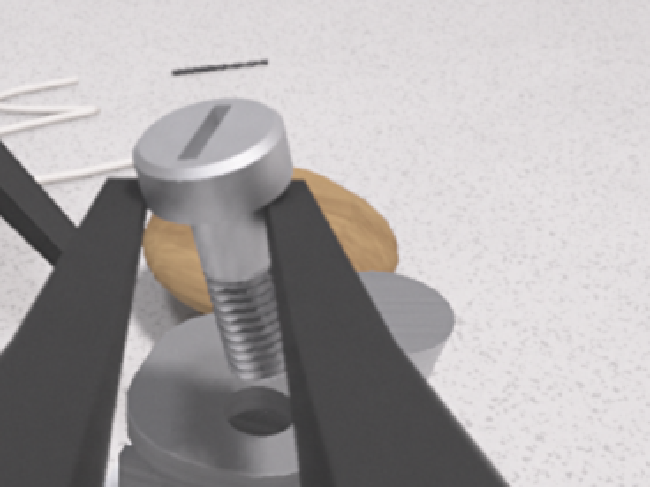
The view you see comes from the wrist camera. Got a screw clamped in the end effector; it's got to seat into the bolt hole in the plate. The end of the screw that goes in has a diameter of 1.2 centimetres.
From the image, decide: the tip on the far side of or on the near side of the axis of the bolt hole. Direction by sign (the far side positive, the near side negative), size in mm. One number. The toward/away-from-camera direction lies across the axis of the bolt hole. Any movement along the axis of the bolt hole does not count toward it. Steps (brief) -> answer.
Tip at (263, 359), bolt hole at (259, 410)
Gap along the axis ≈ 12.0 mm
Pushed straight in, it lands at (260, 417)
Its miss has a component of 6.9 px to the near side
Scale that way ≈ 4.06 px/mm
Offset = 6.9 / 4.06 = 1.7 mm
So: -1.7
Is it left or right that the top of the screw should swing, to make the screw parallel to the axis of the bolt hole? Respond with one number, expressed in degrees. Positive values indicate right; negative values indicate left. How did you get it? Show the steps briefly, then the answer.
Tip at (263, 359)
30 mm back along its center line: (225, 206)
If it were straight, that would be at (272, 198)
The difference has a component of 46.7 px left
At about 6.61 px/mm, that's 46.7 / 6.61 = 7.1 mm
Its top leans asin(7.1 / 30) = 14° that way, so its tip points right
So: 14
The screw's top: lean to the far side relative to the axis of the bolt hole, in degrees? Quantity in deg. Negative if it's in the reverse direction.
-3
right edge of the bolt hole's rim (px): (296, 413)
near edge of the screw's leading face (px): (263, 384)
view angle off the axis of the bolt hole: 49°
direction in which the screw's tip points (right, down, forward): [0.21, 0.88, 0.42]
